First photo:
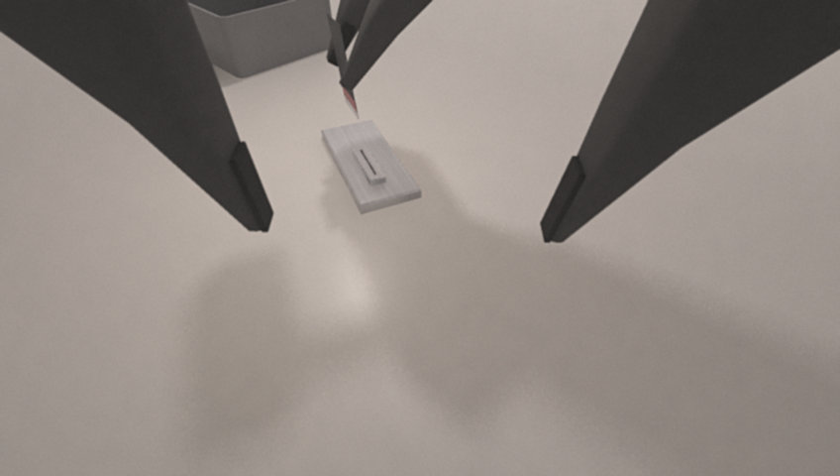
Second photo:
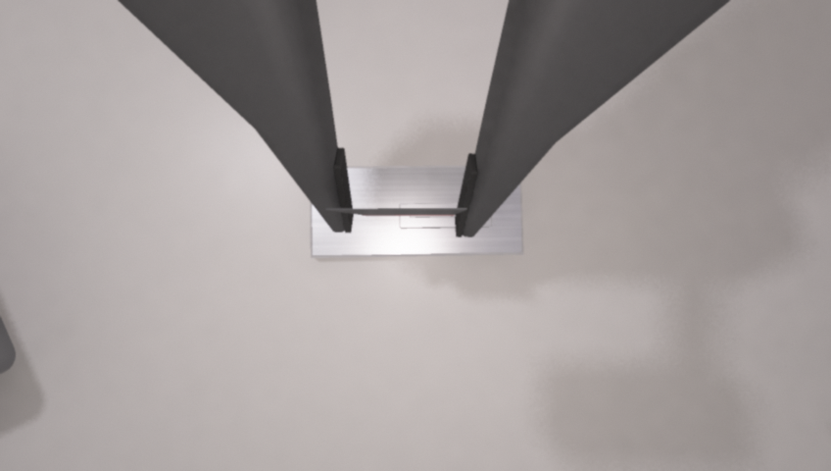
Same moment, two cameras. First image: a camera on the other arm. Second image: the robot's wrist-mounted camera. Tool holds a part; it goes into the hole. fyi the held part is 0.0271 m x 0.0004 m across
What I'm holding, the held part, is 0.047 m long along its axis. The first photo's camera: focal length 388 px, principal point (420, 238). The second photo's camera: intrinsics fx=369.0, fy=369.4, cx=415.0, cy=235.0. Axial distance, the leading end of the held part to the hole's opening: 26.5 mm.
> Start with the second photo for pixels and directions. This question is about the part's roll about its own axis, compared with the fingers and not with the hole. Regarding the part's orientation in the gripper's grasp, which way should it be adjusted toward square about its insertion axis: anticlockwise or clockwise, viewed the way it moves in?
Clockwise
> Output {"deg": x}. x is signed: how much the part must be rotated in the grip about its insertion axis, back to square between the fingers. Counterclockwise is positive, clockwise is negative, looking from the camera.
{"deg": -2}
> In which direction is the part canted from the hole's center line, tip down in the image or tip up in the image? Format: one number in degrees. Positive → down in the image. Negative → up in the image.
-4
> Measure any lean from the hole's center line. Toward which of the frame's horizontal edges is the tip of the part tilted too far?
Toward the top edge
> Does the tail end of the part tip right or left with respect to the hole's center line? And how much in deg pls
Left, 4 degrees
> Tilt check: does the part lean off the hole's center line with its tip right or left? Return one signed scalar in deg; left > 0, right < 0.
-4
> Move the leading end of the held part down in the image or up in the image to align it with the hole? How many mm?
Up, 2.7 mm
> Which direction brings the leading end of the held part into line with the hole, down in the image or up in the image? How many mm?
Up, 2.7 mm
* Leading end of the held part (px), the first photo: (351, 109)
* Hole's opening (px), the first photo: (367, 161)
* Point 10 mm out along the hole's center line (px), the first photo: (366, 147)
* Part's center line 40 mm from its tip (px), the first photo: (336, 33)
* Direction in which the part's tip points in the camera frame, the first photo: [0.08, 0.72, 0.69]
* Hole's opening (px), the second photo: (445, 215)
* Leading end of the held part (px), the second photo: (409, 215)
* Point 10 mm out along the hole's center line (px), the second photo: (448, 212)
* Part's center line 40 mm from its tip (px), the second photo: (398, 210)
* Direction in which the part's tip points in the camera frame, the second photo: [0.04, -0.03, 1.00]
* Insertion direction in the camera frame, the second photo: [-0.03, 0.04, 1.00]
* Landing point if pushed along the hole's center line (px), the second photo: (409, 221)
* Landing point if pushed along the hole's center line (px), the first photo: (356, 149)
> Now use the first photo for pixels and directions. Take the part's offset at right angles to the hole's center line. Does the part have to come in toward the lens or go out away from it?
in
